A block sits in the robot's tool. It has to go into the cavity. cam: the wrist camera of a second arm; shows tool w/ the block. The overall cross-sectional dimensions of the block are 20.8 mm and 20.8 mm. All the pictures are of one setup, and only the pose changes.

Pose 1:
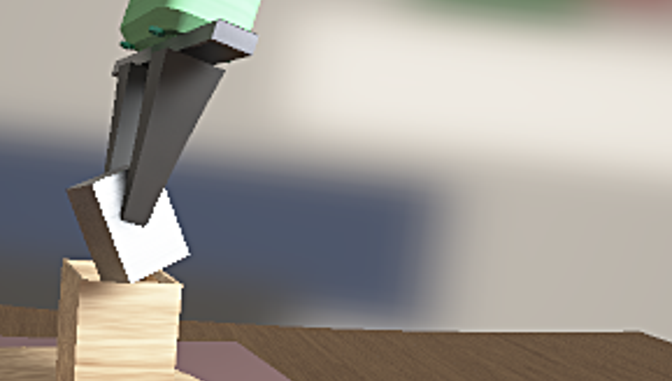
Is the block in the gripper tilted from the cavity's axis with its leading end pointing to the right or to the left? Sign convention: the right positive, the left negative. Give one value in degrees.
+27
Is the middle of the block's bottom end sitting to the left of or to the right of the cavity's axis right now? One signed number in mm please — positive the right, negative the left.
+7.7
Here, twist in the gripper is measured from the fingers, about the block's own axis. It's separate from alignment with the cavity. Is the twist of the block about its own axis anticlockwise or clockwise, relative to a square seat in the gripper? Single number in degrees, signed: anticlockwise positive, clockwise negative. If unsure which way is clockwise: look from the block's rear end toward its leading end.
+13
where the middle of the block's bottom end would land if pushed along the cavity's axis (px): (142, 290)

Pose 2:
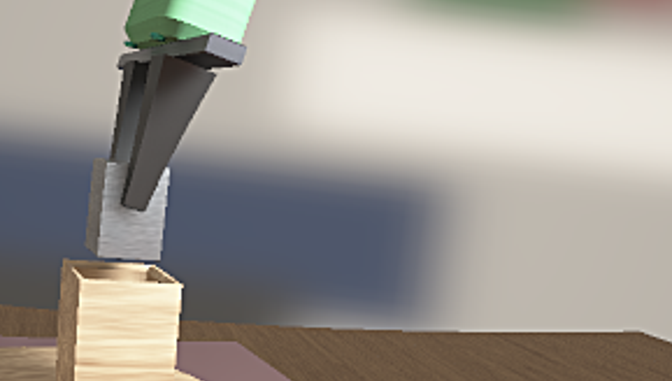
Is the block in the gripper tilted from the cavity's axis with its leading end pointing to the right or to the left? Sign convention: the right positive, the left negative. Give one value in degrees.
0
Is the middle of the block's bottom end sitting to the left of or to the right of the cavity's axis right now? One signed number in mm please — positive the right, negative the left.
0.0
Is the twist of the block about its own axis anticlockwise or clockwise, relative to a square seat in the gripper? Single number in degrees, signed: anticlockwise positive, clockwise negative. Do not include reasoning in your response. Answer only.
0
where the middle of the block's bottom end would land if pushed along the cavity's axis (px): (119, 271)

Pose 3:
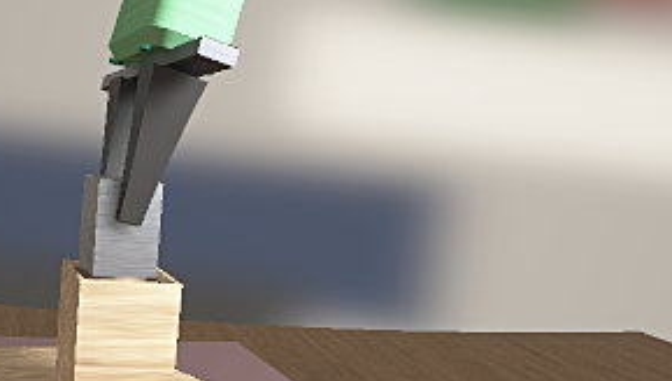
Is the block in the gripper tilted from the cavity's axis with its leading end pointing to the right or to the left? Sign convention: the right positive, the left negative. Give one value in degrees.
+1
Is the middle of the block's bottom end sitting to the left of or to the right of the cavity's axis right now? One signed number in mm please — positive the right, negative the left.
-1.2
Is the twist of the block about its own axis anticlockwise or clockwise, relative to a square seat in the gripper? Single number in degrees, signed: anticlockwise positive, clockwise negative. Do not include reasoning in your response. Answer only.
0
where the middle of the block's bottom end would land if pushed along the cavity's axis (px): (116, 274)

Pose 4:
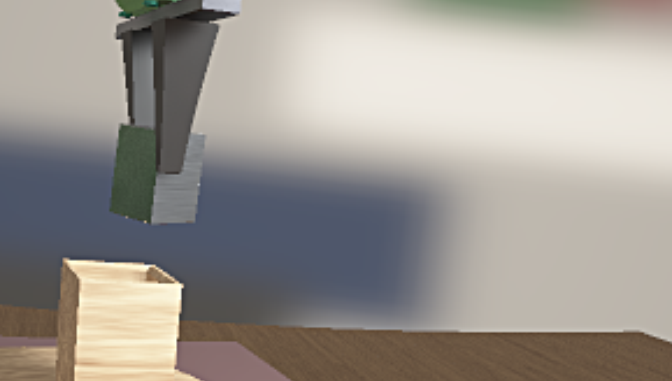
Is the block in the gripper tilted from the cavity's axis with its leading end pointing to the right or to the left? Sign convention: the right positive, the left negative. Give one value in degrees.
0
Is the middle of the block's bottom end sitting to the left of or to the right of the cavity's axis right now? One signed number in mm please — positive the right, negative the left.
+9.1
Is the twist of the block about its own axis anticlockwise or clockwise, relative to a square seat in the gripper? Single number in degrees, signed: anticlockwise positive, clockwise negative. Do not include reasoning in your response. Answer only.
+28
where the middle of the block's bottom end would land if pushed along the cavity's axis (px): (146, 270)

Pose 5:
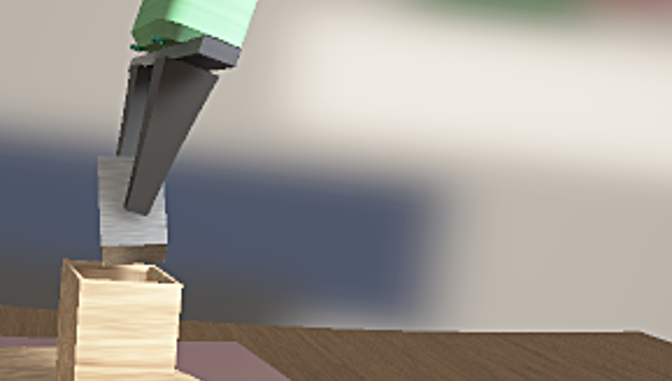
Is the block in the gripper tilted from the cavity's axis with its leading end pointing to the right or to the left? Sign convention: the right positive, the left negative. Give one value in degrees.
+9
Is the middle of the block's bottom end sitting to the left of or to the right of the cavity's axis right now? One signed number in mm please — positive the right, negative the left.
+4.2
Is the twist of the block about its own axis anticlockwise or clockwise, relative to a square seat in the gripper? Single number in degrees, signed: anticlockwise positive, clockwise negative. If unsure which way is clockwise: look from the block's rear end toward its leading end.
-10
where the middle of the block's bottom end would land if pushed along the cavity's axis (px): (132, 277)
